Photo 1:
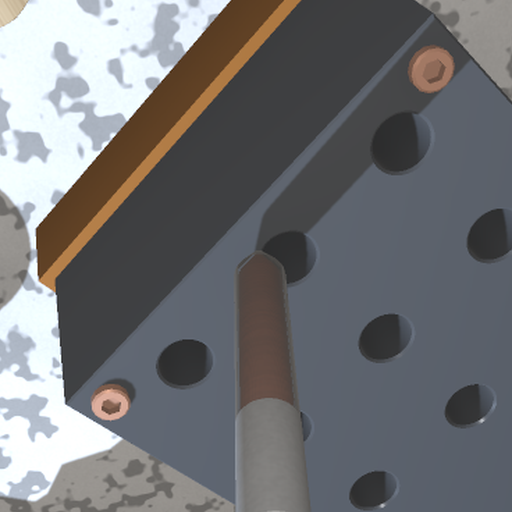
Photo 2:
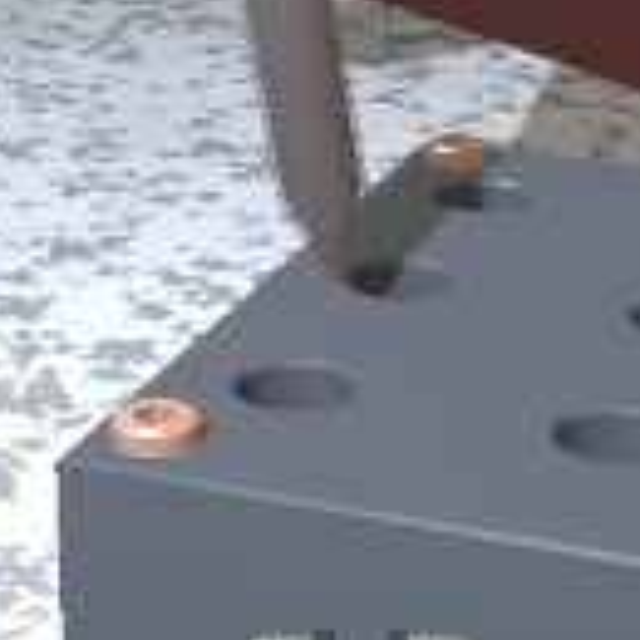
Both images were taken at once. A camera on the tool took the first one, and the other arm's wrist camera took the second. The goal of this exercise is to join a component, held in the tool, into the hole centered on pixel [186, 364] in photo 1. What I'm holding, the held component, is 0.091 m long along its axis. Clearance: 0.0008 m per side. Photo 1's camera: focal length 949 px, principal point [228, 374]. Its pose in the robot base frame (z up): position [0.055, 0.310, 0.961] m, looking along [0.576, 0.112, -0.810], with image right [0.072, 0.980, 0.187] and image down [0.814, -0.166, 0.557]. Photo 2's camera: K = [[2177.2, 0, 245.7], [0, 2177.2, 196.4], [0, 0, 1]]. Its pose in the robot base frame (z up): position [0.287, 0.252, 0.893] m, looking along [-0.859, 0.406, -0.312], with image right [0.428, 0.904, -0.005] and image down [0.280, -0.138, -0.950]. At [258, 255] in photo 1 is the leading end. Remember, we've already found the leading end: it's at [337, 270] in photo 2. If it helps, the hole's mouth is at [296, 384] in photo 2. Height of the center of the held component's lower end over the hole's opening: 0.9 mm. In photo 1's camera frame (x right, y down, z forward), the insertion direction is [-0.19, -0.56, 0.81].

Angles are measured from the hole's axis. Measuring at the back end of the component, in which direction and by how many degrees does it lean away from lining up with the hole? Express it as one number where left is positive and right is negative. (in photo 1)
+10°
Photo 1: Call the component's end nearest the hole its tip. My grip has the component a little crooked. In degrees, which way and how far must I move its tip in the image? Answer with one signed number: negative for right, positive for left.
10°
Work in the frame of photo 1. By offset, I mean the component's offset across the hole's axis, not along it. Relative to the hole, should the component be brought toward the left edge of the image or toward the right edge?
It should be brought toward the left edge.
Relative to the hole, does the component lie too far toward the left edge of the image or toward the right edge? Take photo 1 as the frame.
It lies too far toward the right edge.
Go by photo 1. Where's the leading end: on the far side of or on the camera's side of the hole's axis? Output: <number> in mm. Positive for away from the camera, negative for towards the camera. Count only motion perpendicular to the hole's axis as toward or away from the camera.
-16
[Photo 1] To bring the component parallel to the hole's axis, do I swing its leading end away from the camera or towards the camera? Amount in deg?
3 deg towards
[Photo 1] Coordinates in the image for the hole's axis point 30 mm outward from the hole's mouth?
[217, 476]
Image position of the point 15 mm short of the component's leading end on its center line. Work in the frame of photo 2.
[307, 112]
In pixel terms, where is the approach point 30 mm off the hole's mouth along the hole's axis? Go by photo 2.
[297, 6]
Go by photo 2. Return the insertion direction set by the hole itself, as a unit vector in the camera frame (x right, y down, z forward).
[0.00, 0.95, 0.31]
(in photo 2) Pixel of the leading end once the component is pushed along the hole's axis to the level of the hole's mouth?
[337, 280]
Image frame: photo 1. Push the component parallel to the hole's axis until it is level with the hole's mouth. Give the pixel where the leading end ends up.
[257, 253]
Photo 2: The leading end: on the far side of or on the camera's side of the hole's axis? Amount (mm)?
23 mm to the far side
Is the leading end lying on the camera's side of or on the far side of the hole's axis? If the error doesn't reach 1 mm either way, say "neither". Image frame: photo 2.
Far side
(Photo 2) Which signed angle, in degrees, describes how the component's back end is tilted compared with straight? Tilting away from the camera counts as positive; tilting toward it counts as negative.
-4°
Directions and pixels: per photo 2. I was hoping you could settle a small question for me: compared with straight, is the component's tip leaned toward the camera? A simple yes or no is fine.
No
